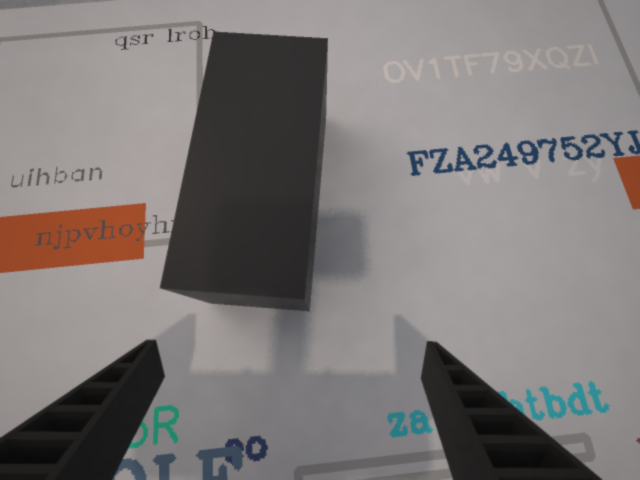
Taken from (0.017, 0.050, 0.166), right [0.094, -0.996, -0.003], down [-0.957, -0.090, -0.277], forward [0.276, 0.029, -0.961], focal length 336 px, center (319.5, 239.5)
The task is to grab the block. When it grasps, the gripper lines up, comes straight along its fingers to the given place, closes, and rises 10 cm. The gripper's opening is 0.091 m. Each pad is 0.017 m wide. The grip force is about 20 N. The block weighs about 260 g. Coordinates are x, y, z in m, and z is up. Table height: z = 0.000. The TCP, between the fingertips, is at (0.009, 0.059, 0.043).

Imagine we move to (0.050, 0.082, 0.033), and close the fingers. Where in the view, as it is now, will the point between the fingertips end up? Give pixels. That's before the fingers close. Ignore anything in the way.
(249, 246)

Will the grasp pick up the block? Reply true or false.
true

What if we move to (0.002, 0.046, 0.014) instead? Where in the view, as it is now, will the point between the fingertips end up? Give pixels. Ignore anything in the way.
(326, 374)

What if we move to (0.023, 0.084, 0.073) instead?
(199, 300)
